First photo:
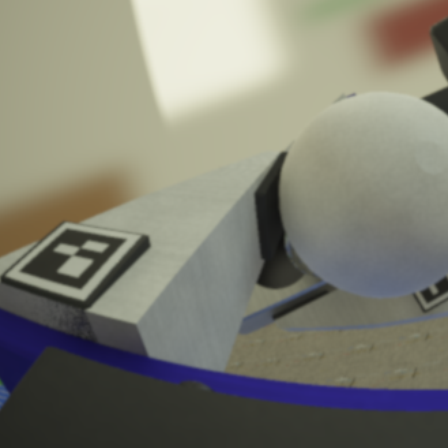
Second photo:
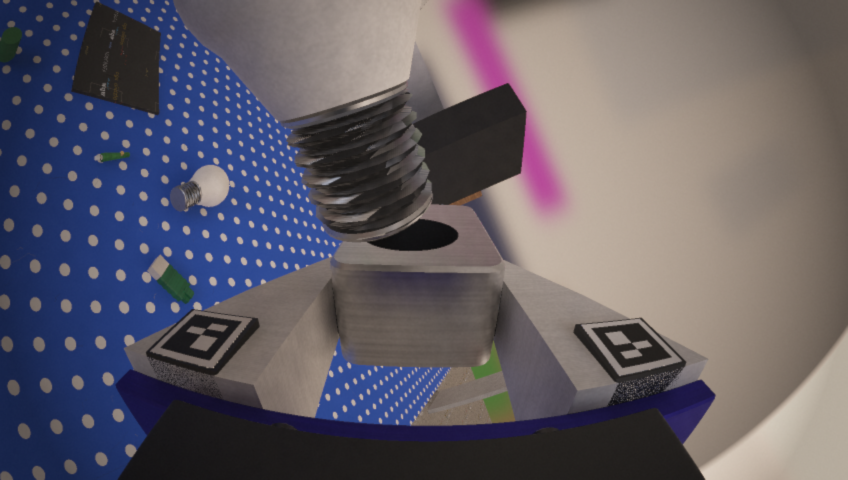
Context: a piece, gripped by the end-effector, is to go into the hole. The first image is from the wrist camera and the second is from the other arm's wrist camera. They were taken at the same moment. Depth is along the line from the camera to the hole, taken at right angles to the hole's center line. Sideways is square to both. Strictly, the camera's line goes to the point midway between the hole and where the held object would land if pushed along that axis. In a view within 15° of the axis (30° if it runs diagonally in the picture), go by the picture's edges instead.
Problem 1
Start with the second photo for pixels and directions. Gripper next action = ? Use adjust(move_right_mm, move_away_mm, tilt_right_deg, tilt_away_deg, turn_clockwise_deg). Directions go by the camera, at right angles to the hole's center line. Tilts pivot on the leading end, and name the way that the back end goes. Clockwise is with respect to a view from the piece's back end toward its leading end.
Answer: adjust(8.0, 15.7, 14, 16, 0)
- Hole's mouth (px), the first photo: (275, 253)
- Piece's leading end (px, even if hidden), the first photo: (319, 242)
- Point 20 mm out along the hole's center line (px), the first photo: (263, 237)
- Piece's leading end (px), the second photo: (377, 208)
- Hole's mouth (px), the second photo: (409, 232)
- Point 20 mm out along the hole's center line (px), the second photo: (410, 160)
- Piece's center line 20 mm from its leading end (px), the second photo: (350, 123)
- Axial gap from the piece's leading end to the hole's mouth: 11.1 mm
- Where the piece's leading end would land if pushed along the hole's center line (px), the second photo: (378, 254)
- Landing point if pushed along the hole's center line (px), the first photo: (322, 250)
